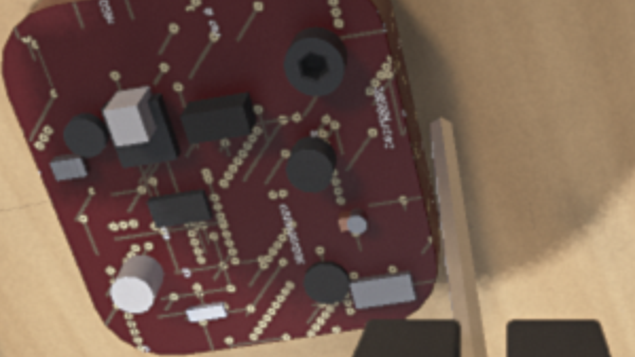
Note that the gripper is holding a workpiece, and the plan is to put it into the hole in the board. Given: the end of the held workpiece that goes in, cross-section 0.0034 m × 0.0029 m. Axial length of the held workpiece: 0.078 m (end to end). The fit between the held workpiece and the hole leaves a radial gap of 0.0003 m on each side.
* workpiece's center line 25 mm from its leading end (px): (452, 211)
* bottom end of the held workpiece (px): (440, 128)
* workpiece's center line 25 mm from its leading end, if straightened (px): (433, 207)
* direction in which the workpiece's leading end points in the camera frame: [-0.11, -0.57, 0.82]
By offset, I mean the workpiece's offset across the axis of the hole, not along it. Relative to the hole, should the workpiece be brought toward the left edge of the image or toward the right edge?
It should be brought toward the left edge.
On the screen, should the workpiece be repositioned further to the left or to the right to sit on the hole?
It should be repositioned further to the left.
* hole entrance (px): (314, 67)
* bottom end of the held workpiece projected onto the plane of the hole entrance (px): (443, 104)
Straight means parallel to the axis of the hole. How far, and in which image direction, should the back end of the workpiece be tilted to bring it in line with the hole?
5° to the left
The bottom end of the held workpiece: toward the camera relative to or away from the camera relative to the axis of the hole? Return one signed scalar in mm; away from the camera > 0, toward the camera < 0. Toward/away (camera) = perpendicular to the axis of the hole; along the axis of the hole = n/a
0.5
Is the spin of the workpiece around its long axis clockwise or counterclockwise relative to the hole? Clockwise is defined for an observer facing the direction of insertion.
clockwise
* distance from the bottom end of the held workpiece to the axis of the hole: 18.9 mm
